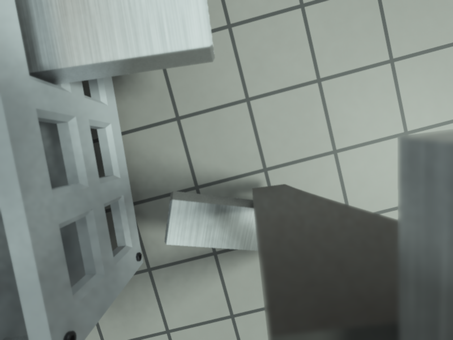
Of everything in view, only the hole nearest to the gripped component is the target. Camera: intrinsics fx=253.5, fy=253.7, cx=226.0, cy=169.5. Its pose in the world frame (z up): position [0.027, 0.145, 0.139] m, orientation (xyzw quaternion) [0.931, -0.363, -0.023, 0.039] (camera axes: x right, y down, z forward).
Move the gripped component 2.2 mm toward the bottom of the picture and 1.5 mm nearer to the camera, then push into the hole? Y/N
No. Tilt the gripped component's rear end 12.6 degrees toward the top of the picture and 16.4 degrees nearer to the camera, pivoting on its tip. Twist it 6.1 degrees clockwise, as seen from its rear end. Then make that move, and guide it straight in.
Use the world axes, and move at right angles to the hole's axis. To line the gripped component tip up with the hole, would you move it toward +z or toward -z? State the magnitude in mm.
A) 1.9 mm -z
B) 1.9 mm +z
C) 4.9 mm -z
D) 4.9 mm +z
B
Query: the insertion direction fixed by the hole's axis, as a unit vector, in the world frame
[-0.82, 0.57, 0.00]
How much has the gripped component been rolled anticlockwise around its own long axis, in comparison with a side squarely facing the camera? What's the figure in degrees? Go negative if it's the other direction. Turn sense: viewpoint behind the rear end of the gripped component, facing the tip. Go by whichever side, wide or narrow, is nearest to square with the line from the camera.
21.4
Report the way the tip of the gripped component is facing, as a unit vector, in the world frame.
[-0.61, 0.77, 0.21]
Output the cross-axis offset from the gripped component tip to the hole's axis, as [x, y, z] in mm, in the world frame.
[-1.0, -1.5, 1.9]
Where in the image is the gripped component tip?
(167, 216)
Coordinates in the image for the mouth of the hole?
(119, 227)
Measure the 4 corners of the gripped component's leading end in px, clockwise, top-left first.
(170, 193), (170, 200), (164, 241), (165, 230)
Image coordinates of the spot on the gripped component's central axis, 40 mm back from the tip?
(251, 224)
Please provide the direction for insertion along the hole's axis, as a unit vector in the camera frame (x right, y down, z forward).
[-0.99, 0.13, 0.03]
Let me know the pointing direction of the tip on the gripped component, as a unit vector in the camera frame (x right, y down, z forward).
[-0.97, -0.13, -0.21]
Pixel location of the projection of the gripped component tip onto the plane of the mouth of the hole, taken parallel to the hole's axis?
(120, 222)
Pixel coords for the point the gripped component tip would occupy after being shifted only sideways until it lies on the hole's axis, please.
(167, 221)
